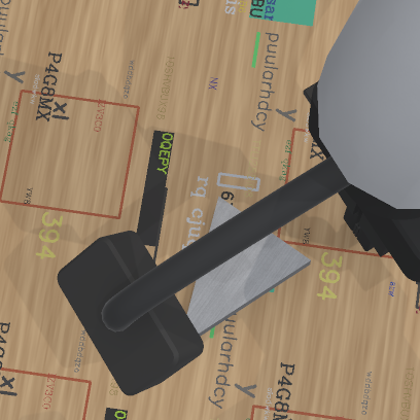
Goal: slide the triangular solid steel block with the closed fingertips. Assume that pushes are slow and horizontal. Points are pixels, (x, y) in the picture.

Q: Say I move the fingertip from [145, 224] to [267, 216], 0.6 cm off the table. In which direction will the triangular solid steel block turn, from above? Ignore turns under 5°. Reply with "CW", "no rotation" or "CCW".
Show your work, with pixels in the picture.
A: In the picture, it goes mostly right.
The center of mass is at [236, 269].
The push's line passes above the center of mass.
Pushing right, above the center of mass, turns it clockwise.
Answer: CW
